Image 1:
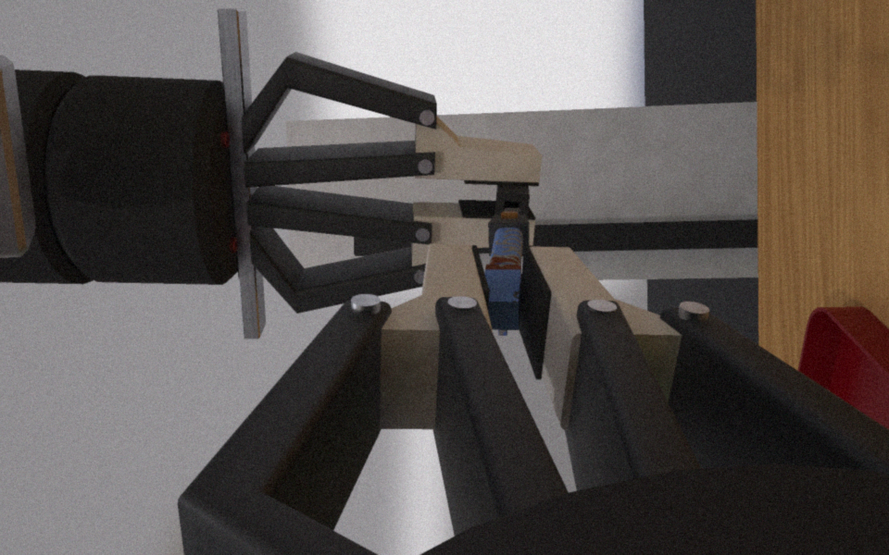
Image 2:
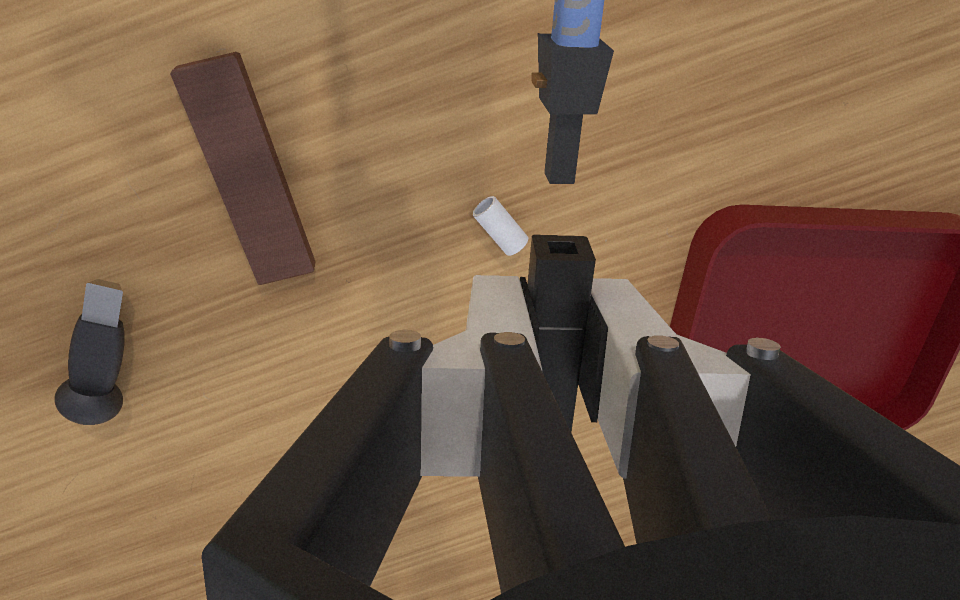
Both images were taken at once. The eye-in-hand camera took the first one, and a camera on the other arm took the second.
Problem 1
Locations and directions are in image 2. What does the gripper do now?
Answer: Swing the grasped part's rear end 2° further from the camera, pivoting on its tip. Roll it 6° clockwise, as seen from its rear end. Shift the grasped part 1.9 mm to the right. Then slide it straight in.
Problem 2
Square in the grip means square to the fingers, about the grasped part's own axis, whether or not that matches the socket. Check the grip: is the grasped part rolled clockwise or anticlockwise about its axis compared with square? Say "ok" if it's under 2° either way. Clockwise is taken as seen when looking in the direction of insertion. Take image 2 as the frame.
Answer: anticlockwise
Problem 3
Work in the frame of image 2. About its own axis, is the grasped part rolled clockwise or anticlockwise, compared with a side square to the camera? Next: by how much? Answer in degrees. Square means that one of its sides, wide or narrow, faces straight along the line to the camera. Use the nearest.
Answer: 15° anticlockwise
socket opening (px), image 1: (511,209)
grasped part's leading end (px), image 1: (512,215)
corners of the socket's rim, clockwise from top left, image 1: (504,201), (520,202), (518,217), (503,216)
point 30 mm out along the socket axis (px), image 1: (512,240)
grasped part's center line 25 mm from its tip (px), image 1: (508,242)
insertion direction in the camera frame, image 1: [0.09, -0.38, 0.92]
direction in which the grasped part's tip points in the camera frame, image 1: [0.13, -0.38, 0.92]
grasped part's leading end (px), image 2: (559,179)
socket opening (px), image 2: (562,247)
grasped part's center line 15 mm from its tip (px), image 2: (569,89)
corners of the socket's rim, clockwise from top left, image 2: (547,241), (574,241), (578,253), (550,253)
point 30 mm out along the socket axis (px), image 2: (582,74)
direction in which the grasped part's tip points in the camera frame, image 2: [-0.05, 0.85, 0.53]
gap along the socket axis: 12.7 mm
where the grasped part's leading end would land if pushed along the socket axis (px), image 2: (551,247)
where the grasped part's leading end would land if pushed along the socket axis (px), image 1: (511,203)
